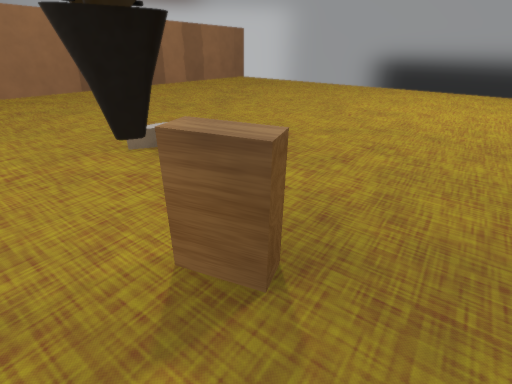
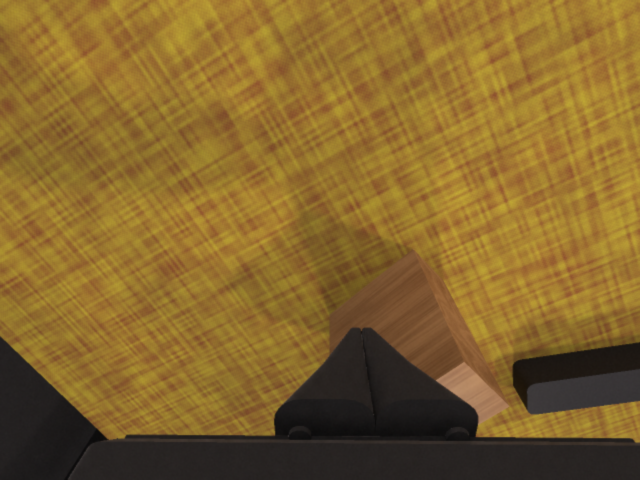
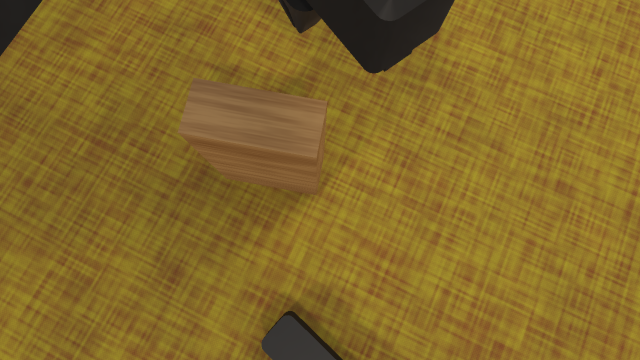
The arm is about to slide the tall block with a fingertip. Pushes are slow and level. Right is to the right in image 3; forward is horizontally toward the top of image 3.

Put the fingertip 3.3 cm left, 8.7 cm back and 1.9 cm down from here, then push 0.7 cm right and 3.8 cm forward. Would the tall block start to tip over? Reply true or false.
true
